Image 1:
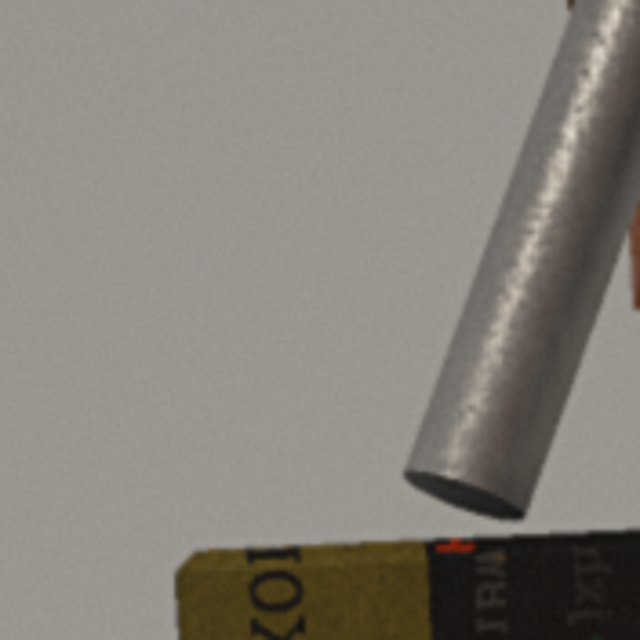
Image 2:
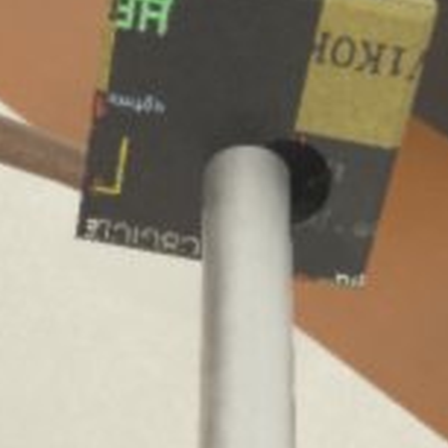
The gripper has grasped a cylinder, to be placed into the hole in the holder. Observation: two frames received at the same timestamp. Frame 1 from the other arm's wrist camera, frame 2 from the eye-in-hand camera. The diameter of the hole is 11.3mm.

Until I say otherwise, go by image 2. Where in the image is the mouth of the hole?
[287, 182]
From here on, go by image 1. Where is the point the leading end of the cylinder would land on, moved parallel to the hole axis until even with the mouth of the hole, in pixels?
[465, 542]
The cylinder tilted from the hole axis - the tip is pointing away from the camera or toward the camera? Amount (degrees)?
Toward, 10°
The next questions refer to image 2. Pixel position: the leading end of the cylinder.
[246, 177]
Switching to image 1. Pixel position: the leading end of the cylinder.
[463, 496]
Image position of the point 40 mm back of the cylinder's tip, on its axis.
[629, 39]
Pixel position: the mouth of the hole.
[467, 543]
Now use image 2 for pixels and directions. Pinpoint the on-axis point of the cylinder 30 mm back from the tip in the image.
[246, 374]
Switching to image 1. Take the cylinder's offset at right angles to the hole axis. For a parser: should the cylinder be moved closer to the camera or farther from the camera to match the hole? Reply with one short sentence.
It should be moved farther from the camera.
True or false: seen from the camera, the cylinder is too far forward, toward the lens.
True
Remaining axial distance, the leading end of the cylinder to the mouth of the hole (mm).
3.6 mm
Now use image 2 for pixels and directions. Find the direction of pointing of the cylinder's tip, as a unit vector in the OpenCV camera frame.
[0.01, -0.84, 0.54]
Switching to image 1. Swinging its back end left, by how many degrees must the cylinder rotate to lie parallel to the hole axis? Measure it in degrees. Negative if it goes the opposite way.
22
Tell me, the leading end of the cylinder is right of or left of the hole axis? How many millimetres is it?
Left, 0.2 mm
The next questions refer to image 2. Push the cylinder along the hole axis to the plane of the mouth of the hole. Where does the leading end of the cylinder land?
[246, 166]
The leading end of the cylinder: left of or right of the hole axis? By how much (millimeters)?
Left, 5.1 mm
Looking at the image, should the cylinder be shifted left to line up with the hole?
No
